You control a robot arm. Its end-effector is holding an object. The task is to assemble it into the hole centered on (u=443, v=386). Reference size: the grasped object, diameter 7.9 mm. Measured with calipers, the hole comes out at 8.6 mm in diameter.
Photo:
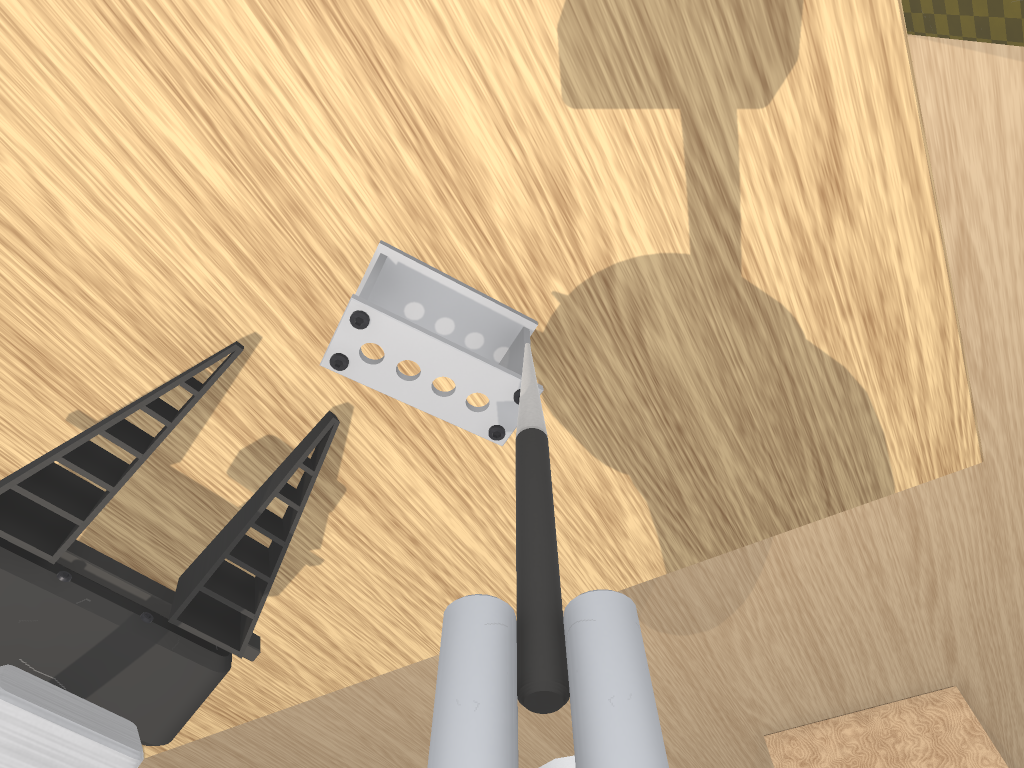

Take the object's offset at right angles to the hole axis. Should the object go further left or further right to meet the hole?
left
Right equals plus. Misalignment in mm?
27.0 mm
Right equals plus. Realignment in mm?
-27.0 mm
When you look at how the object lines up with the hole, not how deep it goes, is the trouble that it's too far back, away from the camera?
No
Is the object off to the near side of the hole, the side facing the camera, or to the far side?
near
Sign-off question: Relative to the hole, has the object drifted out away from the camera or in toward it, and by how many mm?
In toward the camera, 25.2 mm
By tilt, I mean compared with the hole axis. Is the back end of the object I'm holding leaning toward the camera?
Yes.
